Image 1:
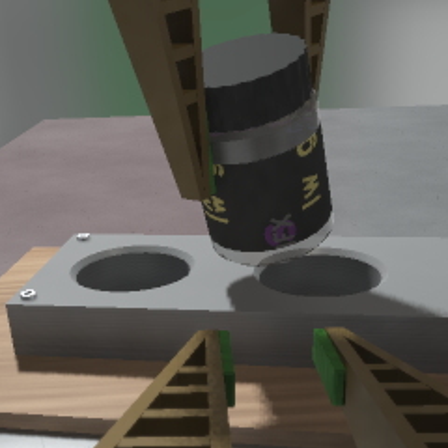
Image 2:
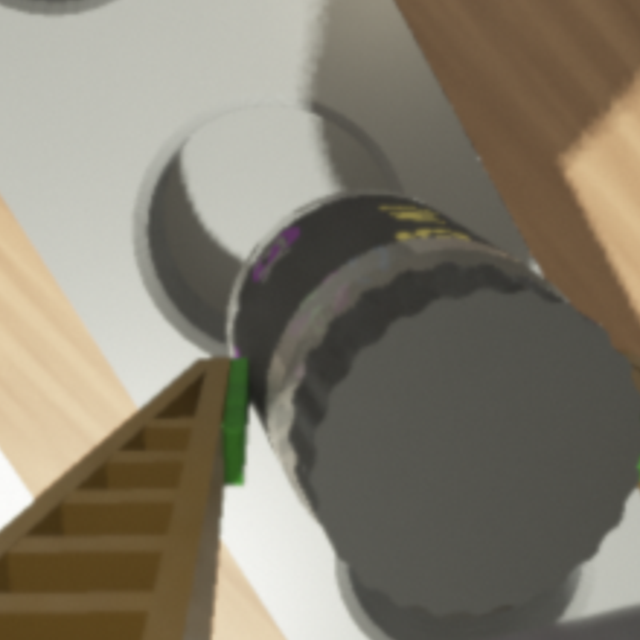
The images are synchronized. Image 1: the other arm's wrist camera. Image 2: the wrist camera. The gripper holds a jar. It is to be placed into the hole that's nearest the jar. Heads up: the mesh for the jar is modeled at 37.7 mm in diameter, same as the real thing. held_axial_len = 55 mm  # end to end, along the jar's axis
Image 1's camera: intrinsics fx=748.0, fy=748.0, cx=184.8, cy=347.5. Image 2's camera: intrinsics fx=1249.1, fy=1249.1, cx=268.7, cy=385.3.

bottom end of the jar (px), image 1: (272, 234)
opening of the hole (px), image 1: (319, 270)
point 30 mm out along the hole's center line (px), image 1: (322, 177)
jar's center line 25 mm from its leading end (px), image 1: (258, 161)
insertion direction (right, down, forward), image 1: [0.06, 0.89, 0.46]
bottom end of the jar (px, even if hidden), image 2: (356, 318)
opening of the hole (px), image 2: (270, 237)
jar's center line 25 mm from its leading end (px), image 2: (403, 371)
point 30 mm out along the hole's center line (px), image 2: (248, 283)
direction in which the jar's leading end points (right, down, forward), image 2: [-0.17, -0.31, 0.93]
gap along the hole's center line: 14.3 mm
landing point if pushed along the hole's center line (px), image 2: (358, 293)
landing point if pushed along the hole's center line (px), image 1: (273, 278)
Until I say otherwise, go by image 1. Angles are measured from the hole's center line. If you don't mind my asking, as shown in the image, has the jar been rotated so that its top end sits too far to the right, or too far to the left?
Its top end sits 9° too far to the left.
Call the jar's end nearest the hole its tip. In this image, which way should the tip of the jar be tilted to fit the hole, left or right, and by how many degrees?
Left, 9 degrees
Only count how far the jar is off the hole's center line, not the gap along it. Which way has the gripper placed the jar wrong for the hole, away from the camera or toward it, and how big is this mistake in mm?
Toward the camera, 6.4 mm.
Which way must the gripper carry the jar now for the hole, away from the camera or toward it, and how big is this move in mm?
Away from the camera, 6.4 mm.
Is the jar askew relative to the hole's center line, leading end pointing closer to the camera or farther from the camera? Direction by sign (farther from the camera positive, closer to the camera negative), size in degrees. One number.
+12
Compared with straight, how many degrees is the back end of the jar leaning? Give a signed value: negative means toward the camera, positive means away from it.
-12°
